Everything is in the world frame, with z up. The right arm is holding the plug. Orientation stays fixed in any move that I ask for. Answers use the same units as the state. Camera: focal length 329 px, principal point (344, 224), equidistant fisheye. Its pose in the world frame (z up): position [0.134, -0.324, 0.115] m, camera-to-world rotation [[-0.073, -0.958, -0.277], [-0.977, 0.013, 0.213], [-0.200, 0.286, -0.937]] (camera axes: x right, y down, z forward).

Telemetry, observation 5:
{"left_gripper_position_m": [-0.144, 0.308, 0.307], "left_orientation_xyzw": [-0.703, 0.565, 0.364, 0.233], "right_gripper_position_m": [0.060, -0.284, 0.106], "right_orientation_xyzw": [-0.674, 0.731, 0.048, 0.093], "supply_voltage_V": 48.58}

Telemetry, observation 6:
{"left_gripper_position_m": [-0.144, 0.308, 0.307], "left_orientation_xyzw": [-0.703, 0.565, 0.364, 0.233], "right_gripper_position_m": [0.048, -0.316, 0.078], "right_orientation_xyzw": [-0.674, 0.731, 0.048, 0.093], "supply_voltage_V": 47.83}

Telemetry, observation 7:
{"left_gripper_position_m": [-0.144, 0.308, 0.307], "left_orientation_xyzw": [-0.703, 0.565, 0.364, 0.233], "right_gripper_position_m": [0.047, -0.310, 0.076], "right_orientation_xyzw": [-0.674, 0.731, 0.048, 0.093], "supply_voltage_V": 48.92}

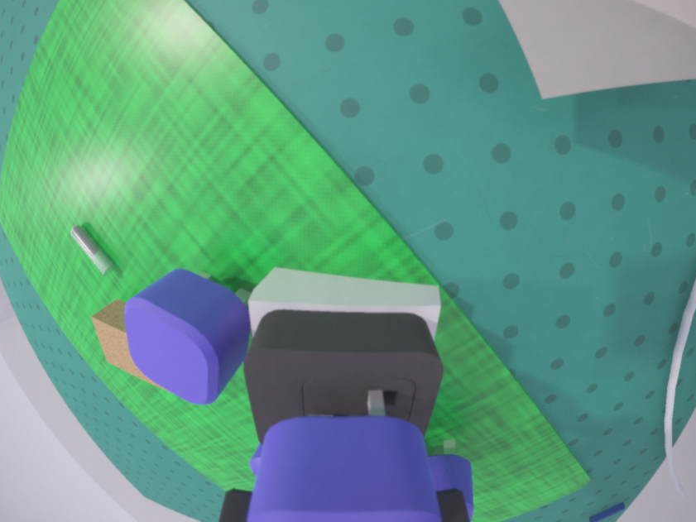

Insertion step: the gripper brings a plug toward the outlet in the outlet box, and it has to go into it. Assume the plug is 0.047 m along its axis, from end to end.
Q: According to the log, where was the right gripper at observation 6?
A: [0.048, -0.316, 0.078]

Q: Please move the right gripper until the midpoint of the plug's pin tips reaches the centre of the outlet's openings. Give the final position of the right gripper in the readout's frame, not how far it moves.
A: [0.044, -0.314, 0.074]

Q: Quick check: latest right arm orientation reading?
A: [-0.674, 0.731, 0.048, 0.093]

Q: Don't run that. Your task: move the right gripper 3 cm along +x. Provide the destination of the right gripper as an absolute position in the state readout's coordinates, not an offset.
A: [0.077, -0.310, 0.076]
